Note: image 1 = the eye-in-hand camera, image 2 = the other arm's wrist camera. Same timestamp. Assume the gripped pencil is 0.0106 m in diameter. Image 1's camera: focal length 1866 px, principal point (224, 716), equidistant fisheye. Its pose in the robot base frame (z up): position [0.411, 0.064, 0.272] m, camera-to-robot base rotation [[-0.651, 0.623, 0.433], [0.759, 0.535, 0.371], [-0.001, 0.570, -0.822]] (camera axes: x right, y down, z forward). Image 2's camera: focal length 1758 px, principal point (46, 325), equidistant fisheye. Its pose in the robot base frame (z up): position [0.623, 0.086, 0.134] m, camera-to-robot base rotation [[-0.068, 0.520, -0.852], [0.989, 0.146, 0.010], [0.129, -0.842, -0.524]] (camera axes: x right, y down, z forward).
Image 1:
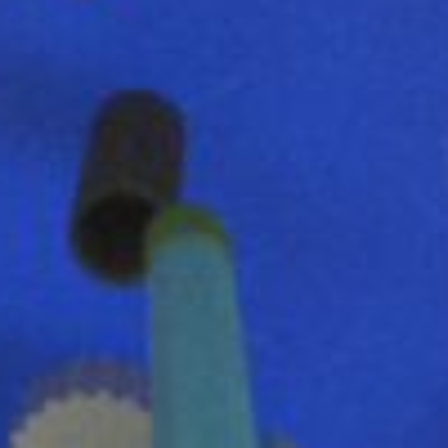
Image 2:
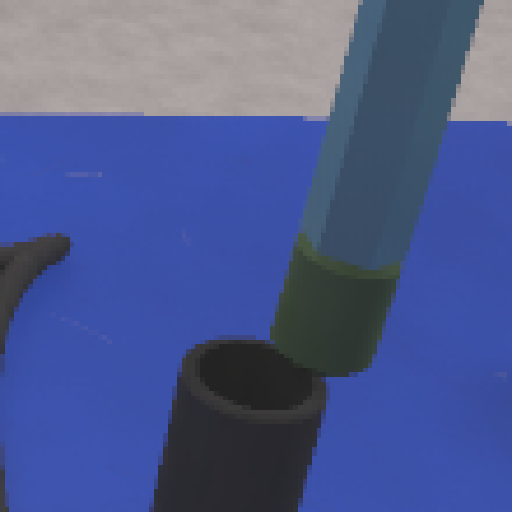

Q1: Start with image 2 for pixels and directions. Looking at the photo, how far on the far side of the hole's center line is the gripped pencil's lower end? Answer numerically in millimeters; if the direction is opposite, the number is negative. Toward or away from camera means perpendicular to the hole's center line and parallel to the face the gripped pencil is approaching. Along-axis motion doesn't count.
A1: +6.2
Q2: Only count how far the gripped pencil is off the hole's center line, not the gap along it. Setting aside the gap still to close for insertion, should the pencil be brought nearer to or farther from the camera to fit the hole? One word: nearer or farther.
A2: nearer
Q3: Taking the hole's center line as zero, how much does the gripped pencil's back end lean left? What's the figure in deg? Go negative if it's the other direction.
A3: -2
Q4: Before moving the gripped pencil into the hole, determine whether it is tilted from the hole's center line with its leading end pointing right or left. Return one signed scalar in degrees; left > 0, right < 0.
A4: +2
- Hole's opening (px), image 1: (122, 235)
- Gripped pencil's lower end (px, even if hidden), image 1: (186, 238)
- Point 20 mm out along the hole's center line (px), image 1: (113, 292)
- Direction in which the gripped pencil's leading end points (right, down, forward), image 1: [-0.05, -0.58, 0.81]
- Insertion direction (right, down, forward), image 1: [0.00, -0.57, 0.82]
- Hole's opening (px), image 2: (255, 375)
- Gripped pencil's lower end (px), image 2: (319, 353)
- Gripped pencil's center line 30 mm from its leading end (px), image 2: (400, 75)
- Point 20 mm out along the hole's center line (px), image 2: (297, 190)
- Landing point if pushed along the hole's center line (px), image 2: (318, 356)
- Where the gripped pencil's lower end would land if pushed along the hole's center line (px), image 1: (186, 237)
